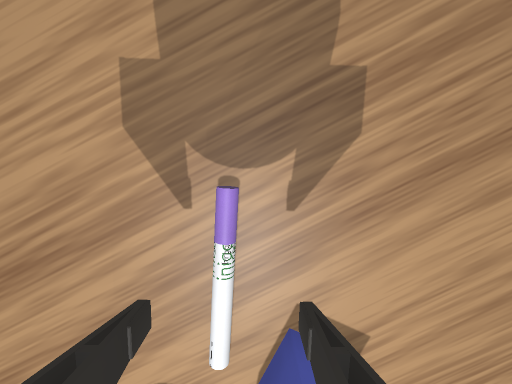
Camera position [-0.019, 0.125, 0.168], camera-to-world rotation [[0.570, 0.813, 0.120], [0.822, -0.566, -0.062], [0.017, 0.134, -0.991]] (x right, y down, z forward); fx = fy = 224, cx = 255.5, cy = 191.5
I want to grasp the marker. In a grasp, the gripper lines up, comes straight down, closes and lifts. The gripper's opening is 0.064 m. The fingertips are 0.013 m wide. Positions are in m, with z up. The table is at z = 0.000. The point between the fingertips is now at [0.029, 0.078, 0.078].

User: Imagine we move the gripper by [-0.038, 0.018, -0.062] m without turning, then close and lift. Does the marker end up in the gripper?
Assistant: No

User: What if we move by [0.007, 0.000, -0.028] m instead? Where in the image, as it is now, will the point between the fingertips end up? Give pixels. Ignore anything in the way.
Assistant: [238, 289]

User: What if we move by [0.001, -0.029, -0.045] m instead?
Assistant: [198, 292]

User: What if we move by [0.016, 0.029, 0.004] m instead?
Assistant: [303, 312]

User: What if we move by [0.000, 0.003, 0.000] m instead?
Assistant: [231, 310]

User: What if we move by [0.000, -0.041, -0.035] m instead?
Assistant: [177, 311]

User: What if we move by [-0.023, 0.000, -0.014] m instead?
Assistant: [200, 259]
